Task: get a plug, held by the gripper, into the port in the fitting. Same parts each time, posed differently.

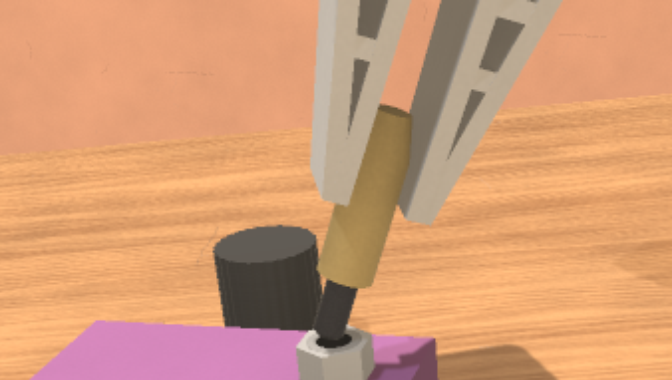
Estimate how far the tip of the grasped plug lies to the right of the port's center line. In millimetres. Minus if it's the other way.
-1.0

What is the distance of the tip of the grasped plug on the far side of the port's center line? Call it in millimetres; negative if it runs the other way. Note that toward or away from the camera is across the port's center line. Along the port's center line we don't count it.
0.6

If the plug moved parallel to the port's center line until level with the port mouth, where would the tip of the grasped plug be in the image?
[327, 339]

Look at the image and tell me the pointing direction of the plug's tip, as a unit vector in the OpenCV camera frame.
[-0.27, 0.84, 0.47]

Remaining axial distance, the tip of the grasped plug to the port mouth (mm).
0.8 mm

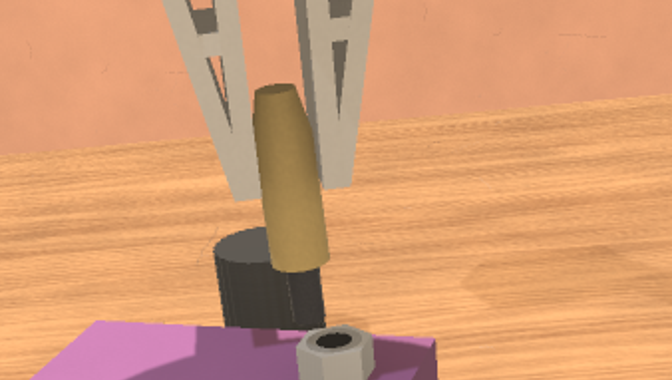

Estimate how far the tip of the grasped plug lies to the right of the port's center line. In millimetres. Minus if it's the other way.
-3.7

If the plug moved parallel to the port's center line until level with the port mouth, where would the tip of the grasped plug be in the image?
[312, 342]

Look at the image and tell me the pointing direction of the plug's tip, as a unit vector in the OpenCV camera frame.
[0.12, 0.84, 0.52]

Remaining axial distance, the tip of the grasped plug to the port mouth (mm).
3.8 mm
